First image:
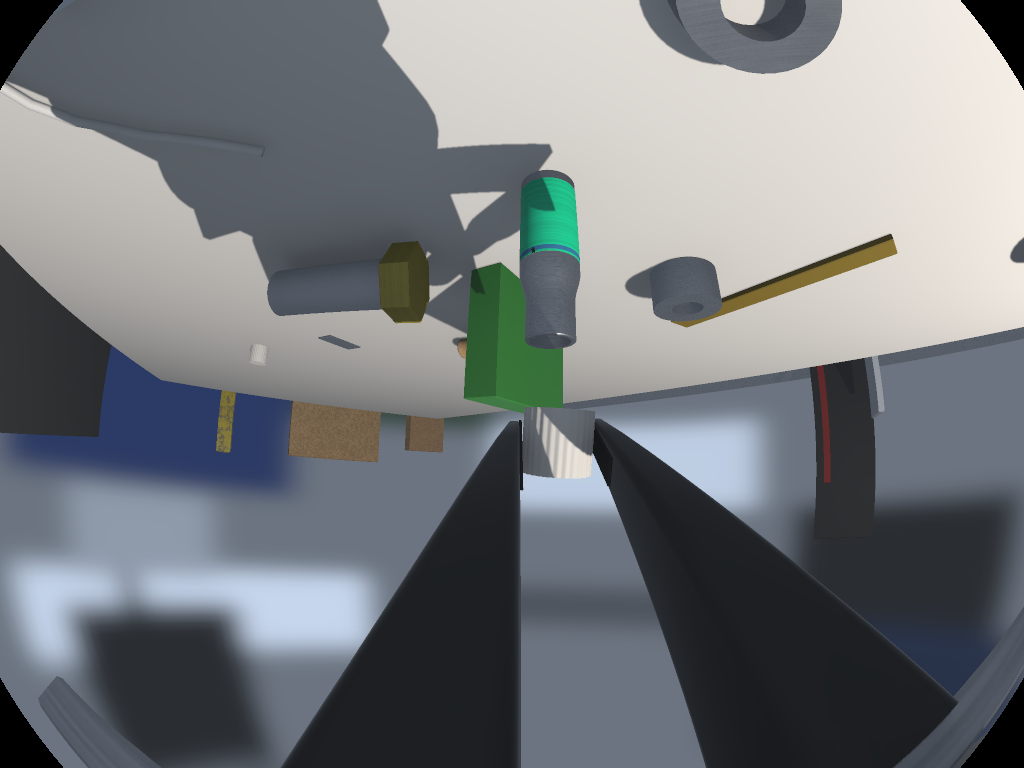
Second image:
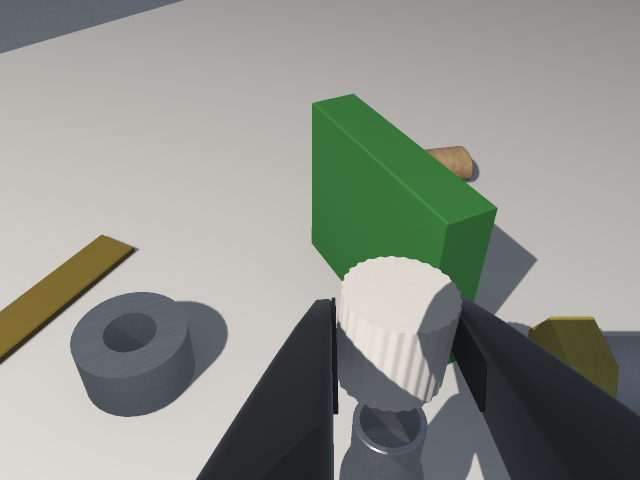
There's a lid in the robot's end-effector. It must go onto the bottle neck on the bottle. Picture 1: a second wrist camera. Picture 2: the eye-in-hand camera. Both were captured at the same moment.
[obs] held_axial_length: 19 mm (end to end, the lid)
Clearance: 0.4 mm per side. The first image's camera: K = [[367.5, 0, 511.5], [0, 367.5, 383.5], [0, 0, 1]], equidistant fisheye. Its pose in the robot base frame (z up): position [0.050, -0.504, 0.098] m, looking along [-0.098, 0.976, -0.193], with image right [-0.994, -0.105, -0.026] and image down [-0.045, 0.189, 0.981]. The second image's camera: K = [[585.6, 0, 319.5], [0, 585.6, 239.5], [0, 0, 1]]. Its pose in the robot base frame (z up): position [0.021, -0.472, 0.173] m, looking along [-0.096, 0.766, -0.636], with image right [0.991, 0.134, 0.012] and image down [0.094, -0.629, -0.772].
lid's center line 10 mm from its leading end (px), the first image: (557, 444)
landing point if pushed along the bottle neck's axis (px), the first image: (559, 339)
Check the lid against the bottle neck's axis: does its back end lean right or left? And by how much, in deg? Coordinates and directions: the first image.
left, 3.2 deg
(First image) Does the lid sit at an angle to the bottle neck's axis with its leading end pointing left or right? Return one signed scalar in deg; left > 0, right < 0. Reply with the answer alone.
-3.2
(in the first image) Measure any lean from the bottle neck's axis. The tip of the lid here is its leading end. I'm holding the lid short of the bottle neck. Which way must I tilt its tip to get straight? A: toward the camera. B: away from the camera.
B
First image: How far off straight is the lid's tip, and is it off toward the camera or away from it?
4.7°, toward the camera
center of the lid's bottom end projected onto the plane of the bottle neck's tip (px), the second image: (379, 432)
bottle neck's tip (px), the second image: (390, 420)
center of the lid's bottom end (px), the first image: (559, 409)
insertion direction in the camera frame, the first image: [0.03, -0.98, 0.19]
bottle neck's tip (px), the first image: (550, 341)
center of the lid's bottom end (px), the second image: (387, 368)
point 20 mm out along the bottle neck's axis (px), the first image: (550, 405)
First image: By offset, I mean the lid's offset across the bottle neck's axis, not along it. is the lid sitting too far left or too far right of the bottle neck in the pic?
too far right
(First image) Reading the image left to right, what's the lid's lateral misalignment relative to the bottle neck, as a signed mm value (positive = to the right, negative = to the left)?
+3 mm
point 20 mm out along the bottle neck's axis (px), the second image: (399, 360)
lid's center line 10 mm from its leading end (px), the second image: (394, 329)
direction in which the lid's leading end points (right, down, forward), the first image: [0.07, -0.99, 0.11]
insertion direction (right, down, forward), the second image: [-0.01, 0.77, 0.64]
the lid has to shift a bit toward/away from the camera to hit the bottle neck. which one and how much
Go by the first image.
away, 3 mm
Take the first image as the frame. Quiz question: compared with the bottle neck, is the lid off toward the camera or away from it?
Toward it
